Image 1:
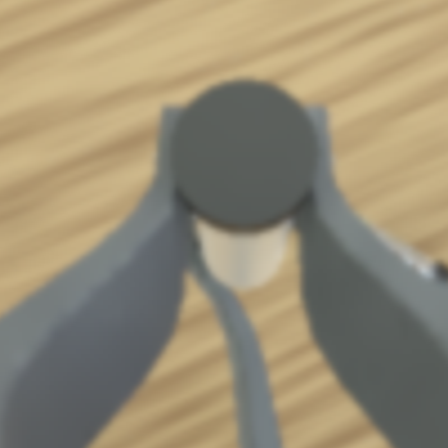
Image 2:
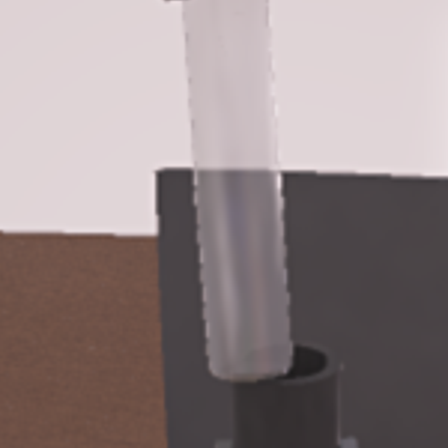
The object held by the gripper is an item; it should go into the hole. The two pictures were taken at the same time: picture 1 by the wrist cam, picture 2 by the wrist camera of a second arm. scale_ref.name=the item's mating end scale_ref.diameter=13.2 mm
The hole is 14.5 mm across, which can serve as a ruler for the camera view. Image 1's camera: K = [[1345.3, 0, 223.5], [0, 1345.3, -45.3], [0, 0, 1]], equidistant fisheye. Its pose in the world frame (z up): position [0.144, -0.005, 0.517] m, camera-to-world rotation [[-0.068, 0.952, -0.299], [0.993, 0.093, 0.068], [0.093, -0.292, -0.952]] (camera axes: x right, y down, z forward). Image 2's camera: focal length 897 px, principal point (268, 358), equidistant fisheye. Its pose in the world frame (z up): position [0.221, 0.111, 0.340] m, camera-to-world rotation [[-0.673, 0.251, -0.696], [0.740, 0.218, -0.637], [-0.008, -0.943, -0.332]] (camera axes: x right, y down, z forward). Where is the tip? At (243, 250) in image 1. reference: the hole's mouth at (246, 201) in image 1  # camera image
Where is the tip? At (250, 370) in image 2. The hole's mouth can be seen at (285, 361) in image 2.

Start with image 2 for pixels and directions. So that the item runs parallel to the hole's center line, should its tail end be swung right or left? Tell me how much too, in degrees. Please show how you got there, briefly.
Tip at (250, 370)
50 mm back along its center line: (228, 53)
If it were straight, that would be at (243, 51)
The difference has a component of 15.9 px left
At about 6.75 px/mm, that's 15.9 / 6.75 = 2.4 mm
Its tail end leans asin(2.4 / 50) = 3° that way, so its tip points right
So: 3° right
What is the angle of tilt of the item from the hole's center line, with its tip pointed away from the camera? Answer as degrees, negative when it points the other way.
-9
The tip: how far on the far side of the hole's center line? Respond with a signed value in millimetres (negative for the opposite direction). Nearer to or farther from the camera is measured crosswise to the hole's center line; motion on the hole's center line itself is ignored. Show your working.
Tip at (250, 370), hole at (285, 361)
Gap along the axis ≈ 1.1 mm
Pushed straight in, it lands at (251, 377)
Its miss has a component of 15.2 px toward the camera
Scale that way ≈ 2.47 px/mm
Offset = 15.2 / 2.47 = 6.2 mm
So: -6.2
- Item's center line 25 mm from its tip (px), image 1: (243, 230)
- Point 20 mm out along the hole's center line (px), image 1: (264, 194)
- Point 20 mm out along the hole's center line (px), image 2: (284, 245)
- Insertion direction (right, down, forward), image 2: [0.02, 0.92, 0.39]
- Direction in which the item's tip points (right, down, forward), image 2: [0.06, 0.97, 0.24]
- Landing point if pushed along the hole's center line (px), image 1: (242, 250)
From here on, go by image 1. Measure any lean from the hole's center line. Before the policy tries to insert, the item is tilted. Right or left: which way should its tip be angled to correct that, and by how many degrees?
Left, 8 degrees
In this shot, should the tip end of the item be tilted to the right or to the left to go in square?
It should be tilted to the left.
